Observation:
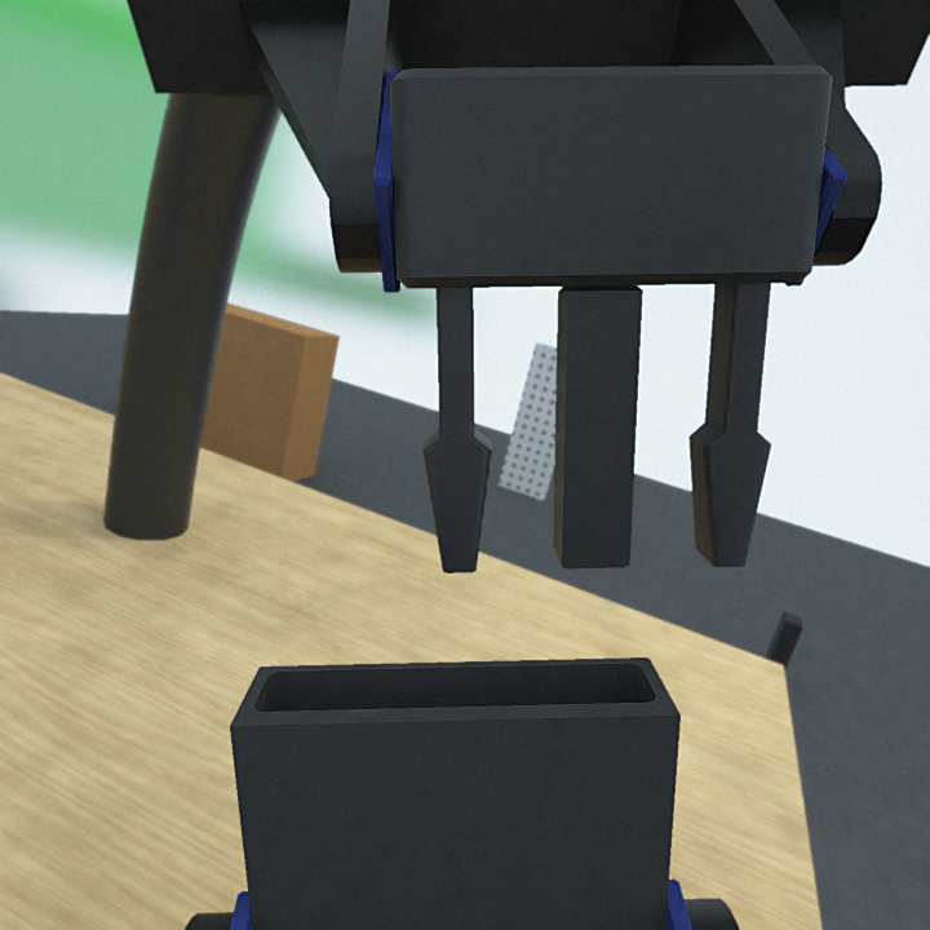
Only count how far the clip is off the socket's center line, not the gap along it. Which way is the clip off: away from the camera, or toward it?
away
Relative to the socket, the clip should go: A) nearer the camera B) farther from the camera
A
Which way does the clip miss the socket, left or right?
right
